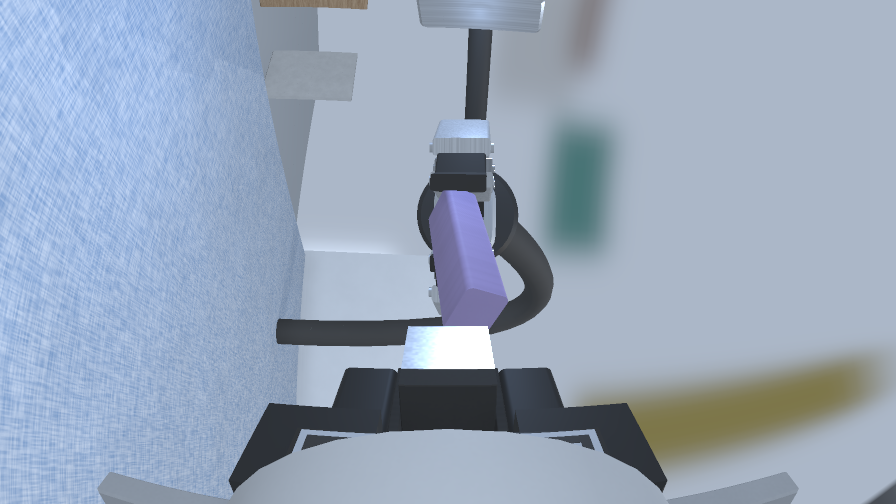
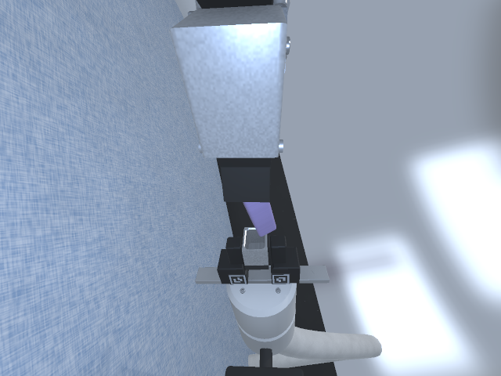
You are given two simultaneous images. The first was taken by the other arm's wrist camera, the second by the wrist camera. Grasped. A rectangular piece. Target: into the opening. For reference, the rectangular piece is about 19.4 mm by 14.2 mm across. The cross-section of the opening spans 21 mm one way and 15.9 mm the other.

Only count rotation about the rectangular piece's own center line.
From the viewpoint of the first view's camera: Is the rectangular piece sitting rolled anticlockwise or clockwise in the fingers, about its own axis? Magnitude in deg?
clockwise, 21°
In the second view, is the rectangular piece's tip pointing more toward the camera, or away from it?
away
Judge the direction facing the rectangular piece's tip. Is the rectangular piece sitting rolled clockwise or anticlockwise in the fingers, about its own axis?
clockwise
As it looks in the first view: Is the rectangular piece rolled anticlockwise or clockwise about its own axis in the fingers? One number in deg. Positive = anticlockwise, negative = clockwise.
-21
